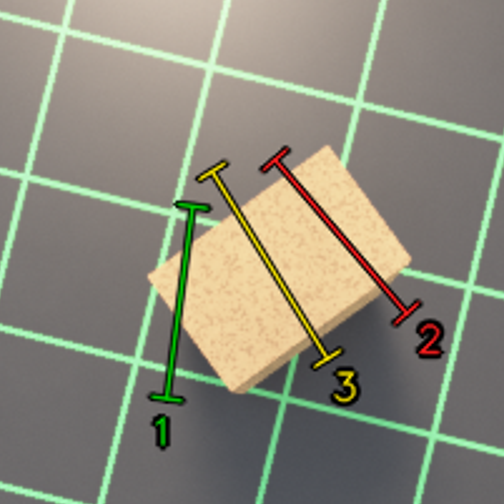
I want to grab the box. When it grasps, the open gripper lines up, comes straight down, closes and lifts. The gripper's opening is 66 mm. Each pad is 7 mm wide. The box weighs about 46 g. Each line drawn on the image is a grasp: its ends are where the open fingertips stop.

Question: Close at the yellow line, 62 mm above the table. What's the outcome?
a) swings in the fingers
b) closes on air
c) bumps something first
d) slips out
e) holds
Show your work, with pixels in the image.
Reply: Open fingertips: [212, 171] and [327, 358]
Way in: clear.
The fingers overlap it by 8 mm from their tips.
Width at the pads: 41 mm
Once gripped, the pads press on it head-on.
Weight: about 46 g
Center of mass: [279, 286], 2 mm horizontally from the middle of where it's gripped
The pads can hold that.
Answer: e
